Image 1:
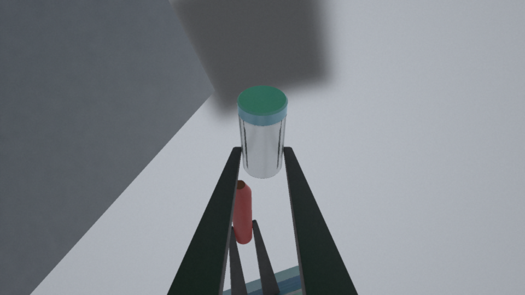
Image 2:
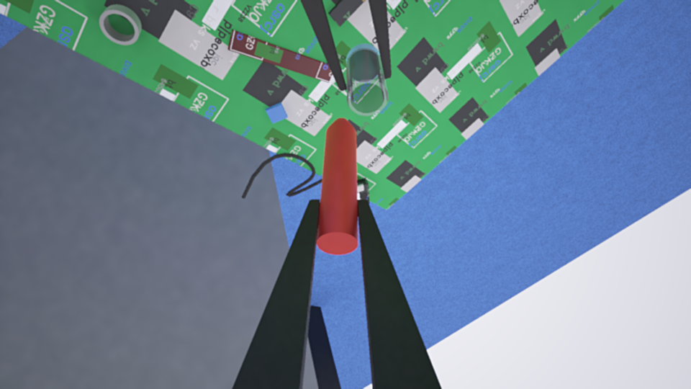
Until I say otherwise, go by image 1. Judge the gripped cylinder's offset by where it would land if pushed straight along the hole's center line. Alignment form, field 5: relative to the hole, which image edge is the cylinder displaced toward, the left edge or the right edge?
Left edge

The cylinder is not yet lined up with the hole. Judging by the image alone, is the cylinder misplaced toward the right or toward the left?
Toward the left
